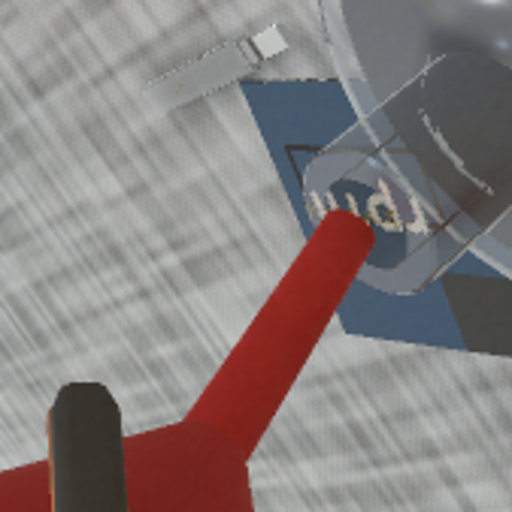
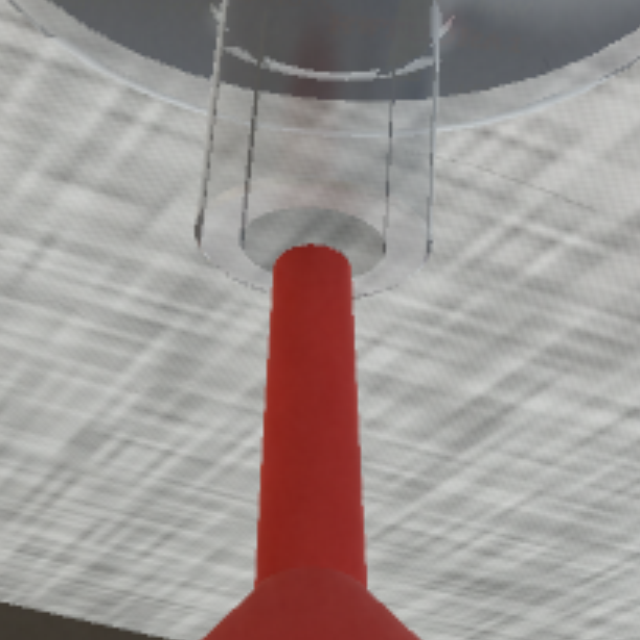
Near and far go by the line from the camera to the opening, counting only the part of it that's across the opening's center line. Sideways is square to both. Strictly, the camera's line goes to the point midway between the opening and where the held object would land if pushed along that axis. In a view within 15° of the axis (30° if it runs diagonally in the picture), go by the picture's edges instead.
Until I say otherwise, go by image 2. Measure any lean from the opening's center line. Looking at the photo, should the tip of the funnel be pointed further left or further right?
It should be pointed further right.
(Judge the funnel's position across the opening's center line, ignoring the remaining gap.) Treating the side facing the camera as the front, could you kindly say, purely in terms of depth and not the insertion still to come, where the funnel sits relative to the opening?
Behind it
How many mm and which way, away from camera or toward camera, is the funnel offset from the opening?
0.6 mm away from the camera.
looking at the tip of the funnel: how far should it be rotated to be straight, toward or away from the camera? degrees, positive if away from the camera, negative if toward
-14°
